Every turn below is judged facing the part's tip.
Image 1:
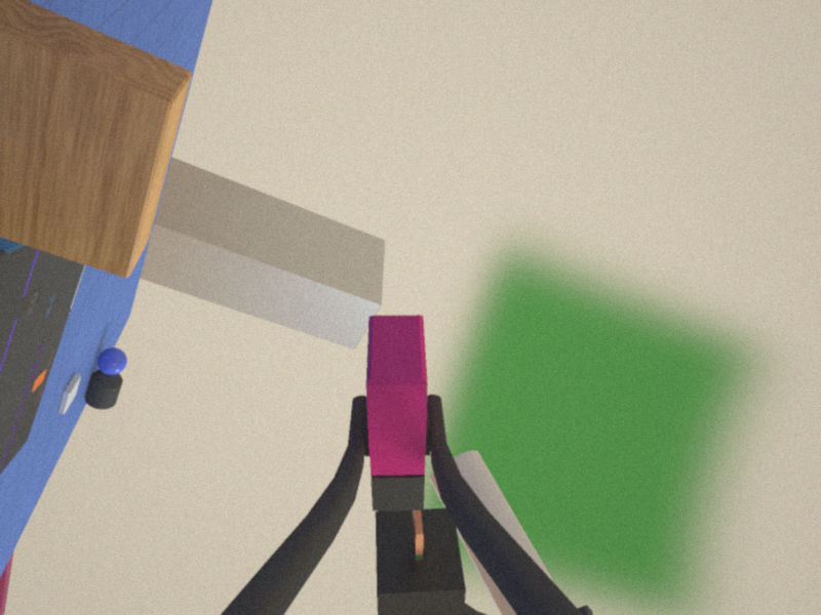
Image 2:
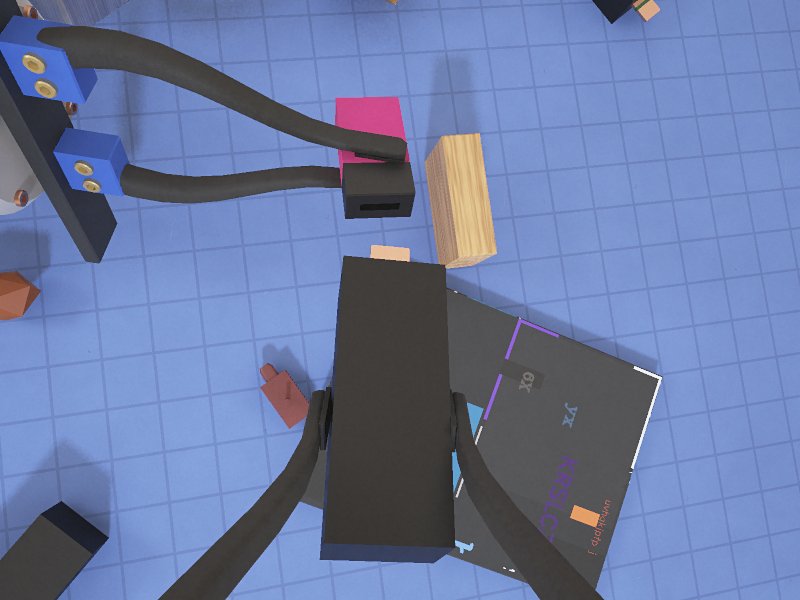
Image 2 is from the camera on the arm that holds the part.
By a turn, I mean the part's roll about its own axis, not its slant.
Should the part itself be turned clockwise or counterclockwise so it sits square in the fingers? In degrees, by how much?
clockwise, 7.2°
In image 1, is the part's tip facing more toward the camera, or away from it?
toward
